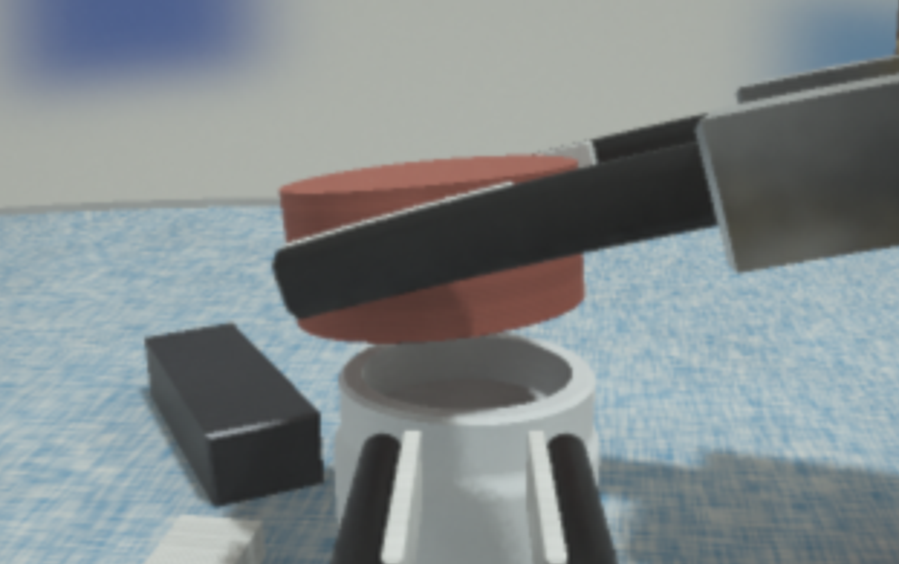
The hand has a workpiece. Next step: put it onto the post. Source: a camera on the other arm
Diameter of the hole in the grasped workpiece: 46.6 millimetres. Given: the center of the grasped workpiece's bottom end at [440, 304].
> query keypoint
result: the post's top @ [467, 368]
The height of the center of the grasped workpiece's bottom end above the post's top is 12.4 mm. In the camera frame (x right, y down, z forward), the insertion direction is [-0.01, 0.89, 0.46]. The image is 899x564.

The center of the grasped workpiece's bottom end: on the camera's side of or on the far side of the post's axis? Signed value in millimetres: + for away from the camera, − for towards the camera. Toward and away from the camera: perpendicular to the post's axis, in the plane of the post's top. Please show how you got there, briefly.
Lower end at [440, 304], post at [467, 368]
Gap along the axis ≈ 12.4 mm
Pushed straight on, it lands at [440, 371]
Its miss has a component of 2.9 px towards the camera
Scale that way ≈ 1.98 px/mm
Offset = 2.9 / 1.98 = 1.5 mm
=> -1.5
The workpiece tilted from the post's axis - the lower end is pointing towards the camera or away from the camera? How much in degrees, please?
4° towards
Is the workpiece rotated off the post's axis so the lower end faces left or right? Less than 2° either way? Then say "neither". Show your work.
Lower end at [440, 304]
20 mm back along its center line: [429, 189]
If it were straight, that would be at [440, 190]
The difference has a component of 10.9 px left
At about 6.01 px/mm, that's 10.9 / 6.01 = 1.8 mm
Its tail end leans asin(1.8 / 20) = 5° that way, so its lower end points right
=> right
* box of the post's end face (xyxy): [343, 330, 590, 417]
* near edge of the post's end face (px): [468, 417]
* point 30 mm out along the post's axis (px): [468, 202]
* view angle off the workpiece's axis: 77°
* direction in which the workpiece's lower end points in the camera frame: [0.08, 0.92, 0.39]
